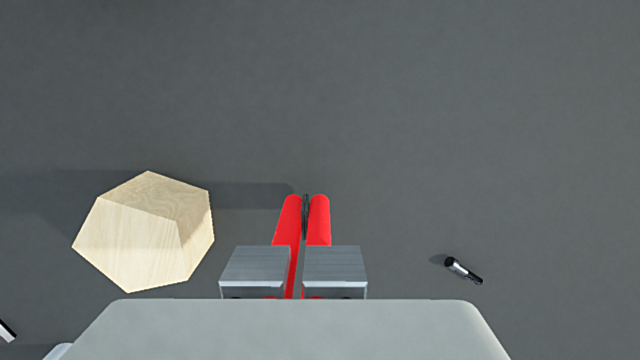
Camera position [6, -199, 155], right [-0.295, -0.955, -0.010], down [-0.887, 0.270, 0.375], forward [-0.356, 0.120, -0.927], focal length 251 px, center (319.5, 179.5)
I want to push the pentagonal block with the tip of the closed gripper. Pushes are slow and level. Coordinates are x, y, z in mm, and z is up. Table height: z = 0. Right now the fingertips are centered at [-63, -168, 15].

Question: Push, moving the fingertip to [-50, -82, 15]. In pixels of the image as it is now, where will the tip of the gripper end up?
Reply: [175, 224]

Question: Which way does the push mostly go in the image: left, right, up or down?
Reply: left

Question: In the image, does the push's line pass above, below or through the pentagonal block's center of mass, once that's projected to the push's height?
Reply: Through it

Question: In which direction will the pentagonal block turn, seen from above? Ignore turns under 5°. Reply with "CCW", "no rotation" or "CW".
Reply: no rotation
